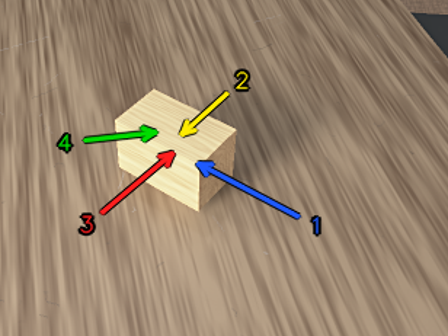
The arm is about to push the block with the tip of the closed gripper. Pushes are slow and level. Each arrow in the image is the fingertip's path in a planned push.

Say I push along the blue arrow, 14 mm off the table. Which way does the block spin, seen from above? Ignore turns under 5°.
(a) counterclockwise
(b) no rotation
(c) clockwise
b
